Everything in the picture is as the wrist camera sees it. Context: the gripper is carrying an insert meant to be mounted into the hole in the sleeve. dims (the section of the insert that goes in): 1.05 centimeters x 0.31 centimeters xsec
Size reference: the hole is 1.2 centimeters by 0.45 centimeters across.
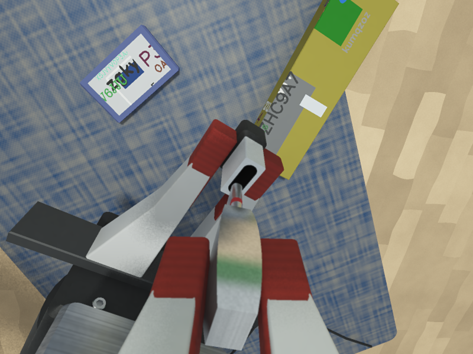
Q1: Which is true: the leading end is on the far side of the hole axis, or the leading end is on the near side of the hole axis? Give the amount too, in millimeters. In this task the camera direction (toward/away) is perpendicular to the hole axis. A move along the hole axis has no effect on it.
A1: far side, 4 mm
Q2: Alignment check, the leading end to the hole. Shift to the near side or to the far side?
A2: near side
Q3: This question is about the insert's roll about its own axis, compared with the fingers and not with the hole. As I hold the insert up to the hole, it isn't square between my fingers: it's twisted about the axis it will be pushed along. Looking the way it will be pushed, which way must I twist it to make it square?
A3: Counterclockwise
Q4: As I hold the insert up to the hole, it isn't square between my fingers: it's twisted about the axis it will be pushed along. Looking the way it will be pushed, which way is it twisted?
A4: Clockwise
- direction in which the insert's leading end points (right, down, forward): [0.00, -0.48, 0.88]
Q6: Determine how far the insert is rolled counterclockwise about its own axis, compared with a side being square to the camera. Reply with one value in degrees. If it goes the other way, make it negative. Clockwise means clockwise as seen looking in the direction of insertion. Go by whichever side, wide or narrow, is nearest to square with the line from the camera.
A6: -13
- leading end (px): (233, 197)
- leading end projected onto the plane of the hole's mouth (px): (233, 189)
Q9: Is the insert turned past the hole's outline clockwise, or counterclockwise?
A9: counterclockwise
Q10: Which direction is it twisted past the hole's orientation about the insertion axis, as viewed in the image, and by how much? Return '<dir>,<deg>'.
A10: counterclockwise,19
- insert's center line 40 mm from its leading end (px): (230, 321)
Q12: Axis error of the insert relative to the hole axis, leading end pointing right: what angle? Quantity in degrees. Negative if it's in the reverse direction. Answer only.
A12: 0
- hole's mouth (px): (242, 179)
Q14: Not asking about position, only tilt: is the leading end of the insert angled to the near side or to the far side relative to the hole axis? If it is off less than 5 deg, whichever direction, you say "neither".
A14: far side
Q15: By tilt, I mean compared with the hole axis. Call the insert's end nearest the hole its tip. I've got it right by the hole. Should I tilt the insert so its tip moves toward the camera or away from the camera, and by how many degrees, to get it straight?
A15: Tip toward the camera, 7°
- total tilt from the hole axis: 7 deg
